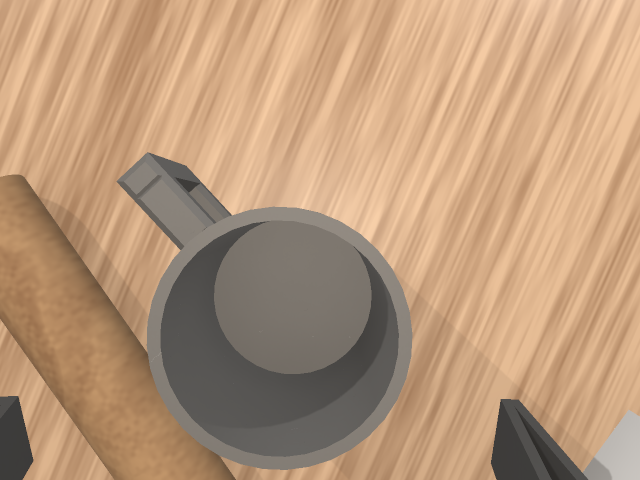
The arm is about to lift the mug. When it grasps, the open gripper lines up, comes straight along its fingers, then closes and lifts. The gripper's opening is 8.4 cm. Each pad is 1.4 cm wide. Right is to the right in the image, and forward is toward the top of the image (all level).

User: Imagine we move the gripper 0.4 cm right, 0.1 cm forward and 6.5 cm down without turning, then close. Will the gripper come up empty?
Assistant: No.

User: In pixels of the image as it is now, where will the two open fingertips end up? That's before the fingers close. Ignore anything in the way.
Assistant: (154, 340) and (442, 342)

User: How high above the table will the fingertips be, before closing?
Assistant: 6.2 cm
